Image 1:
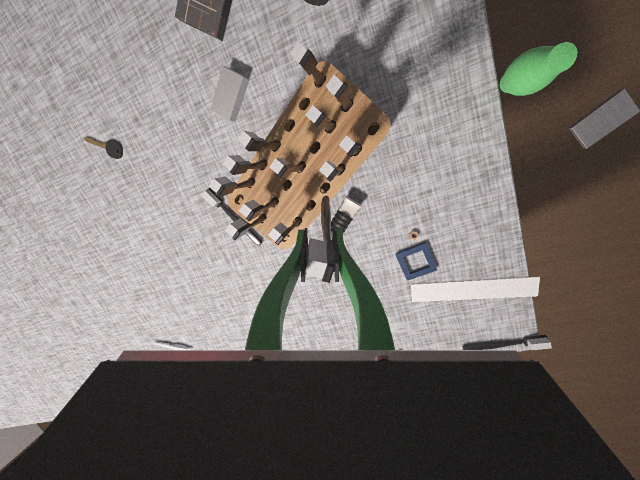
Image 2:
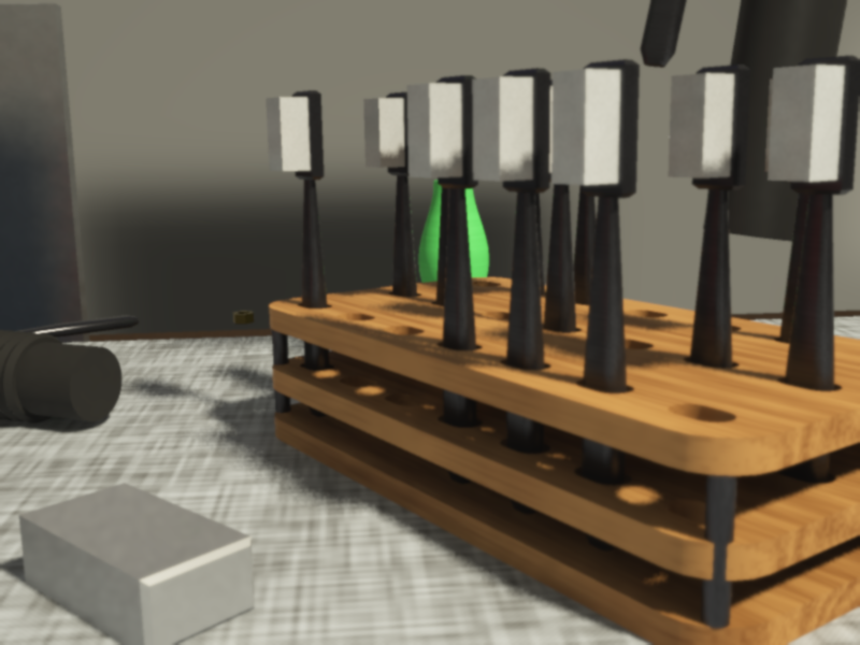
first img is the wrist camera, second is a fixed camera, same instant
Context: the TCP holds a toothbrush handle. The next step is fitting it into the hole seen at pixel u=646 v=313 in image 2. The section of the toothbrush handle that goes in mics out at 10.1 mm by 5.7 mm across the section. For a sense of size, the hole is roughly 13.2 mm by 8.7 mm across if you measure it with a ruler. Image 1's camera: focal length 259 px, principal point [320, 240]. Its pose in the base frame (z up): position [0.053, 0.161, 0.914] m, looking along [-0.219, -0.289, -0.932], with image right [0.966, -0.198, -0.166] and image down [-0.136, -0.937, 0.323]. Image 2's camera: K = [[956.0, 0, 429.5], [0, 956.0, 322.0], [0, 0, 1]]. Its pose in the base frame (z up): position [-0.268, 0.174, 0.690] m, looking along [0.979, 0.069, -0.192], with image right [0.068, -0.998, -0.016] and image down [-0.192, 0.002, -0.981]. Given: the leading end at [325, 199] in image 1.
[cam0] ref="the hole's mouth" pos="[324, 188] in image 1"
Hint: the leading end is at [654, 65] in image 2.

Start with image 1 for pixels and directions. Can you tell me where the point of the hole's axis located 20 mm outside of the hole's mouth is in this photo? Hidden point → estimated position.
[321, 190]
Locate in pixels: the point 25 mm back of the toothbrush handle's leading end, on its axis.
[325, 212]
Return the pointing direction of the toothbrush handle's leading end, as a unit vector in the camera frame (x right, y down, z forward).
[0.00, -0.49, 0.87]
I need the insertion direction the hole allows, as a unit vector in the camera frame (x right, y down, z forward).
[0.17, -0.32, 0.93]
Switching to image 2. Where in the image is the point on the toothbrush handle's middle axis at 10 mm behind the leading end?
[662, 30]
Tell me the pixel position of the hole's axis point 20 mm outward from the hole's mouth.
[648, 243]
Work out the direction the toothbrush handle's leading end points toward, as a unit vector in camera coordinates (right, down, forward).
[-0.20, 0.98, 0.08]
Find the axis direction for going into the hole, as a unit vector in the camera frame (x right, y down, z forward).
[0.02, 0.98, 0.19]
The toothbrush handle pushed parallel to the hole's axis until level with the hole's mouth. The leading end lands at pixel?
[647, 307]
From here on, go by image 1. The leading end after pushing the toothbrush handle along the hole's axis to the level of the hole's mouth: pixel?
[334, 188]
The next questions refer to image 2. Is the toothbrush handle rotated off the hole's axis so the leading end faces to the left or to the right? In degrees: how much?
11° left
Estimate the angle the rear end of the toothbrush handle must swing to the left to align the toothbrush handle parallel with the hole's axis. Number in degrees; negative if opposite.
+11
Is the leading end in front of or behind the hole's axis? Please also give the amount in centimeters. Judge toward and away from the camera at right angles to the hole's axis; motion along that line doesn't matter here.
1.06 cm behind
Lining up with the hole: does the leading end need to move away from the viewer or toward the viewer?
toward
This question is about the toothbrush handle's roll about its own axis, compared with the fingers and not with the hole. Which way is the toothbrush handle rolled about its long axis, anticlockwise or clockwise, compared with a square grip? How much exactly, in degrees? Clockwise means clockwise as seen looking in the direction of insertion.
15° clockwise
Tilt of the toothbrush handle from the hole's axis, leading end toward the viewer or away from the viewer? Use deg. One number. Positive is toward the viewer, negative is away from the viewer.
+9
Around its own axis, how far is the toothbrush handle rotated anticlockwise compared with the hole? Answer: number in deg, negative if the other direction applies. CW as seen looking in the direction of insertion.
+24
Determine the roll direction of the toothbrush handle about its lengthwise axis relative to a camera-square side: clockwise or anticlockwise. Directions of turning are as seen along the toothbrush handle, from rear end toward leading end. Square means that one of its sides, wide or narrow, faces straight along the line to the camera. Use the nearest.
clockwise
